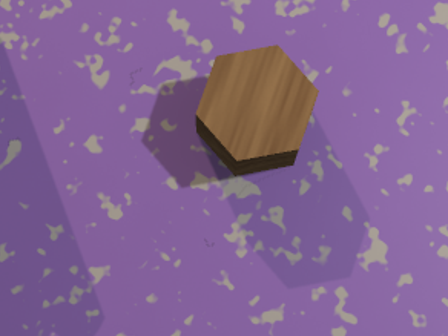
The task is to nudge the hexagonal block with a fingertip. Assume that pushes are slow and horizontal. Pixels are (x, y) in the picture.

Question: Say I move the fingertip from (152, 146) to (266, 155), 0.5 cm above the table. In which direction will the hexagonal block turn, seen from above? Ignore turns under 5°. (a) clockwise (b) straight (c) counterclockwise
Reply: c

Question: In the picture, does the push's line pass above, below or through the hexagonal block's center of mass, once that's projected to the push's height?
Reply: Below it

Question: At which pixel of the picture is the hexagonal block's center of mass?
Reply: (255, 112)

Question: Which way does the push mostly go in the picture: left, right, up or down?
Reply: right
